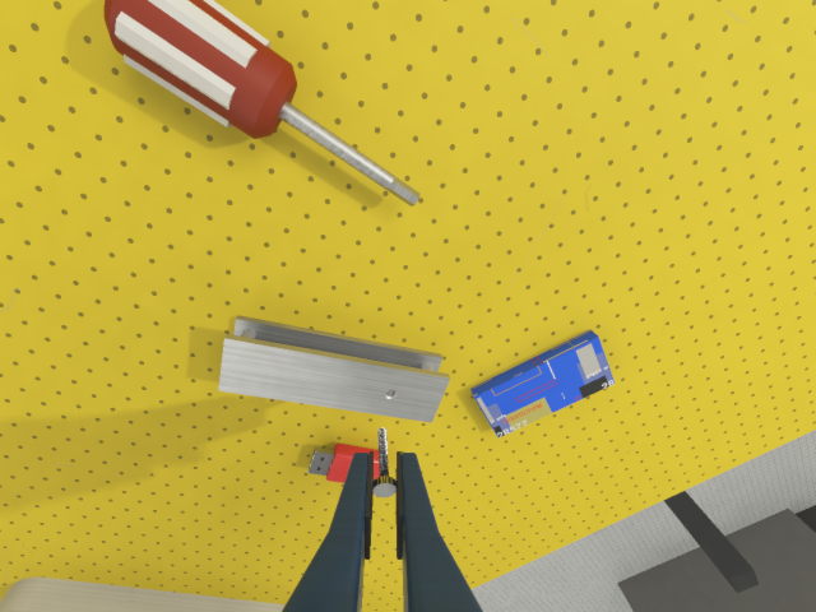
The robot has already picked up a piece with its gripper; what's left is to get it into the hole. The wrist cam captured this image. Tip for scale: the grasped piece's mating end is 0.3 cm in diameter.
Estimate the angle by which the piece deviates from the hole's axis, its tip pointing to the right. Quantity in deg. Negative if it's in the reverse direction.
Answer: 2
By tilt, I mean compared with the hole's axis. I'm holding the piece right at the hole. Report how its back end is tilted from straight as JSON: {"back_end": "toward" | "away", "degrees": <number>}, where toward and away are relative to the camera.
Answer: {"back_end": "away", "degrees": 5}
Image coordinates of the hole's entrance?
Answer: [391, 394]
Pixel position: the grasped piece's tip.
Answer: [382, 430]
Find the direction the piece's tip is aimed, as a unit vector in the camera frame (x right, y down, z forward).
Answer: [-0.07, -0.51, 0.86]
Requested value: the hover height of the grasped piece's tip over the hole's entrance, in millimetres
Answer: 18
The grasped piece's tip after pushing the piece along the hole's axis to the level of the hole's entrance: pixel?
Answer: [379, 395]
